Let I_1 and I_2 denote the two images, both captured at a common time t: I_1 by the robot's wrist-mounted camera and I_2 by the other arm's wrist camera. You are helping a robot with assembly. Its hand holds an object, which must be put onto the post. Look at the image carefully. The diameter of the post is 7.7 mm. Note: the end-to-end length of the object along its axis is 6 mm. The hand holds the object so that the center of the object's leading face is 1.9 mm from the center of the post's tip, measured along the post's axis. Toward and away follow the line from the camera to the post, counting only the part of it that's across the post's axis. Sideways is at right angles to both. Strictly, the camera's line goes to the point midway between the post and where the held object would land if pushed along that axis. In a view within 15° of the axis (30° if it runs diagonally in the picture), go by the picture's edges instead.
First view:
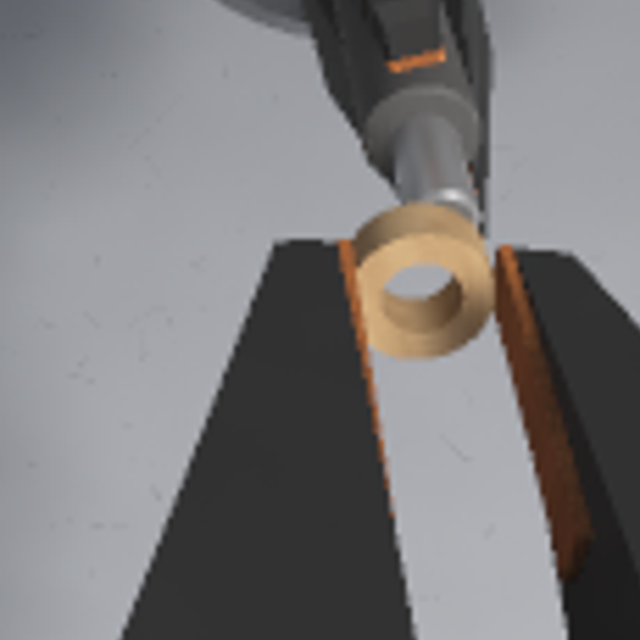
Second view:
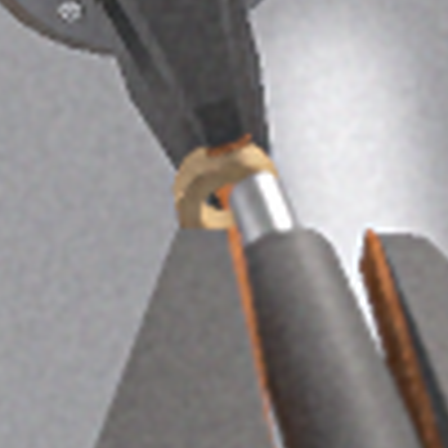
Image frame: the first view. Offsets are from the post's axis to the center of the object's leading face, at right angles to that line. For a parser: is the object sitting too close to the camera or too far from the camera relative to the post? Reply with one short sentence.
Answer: It is too far from the camera.

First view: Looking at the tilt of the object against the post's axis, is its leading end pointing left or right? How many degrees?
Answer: 0.4° right
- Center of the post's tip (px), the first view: (444, 225)
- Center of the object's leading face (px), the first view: (415, 264)
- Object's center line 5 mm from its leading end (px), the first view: (420, 292)
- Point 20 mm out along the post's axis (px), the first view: (475, 356)
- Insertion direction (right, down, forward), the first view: [0.04, -0.65, 0.76]
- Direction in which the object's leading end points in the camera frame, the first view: [0.08, -0.58, 0.81]
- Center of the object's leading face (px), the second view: (231, 211)
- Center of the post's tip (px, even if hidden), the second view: (256, 195)
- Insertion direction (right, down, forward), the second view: [0.08, 0.63, -0.77]
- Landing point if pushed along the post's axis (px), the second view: (234, 220)
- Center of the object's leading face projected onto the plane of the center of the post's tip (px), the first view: (413, 253)

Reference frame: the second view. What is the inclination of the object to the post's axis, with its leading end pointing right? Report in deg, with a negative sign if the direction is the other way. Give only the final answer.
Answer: -4.7

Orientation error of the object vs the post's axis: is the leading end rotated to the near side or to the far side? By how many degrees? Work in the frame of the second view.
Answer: 2.4° to the near side

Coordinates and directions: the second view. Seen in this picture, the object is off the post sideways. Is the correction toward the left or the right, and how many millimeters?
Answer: Toward the right, 3.8 mm

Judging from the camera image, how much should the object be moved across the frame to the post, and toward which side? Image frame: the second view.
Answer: 3.8 mm toward the right
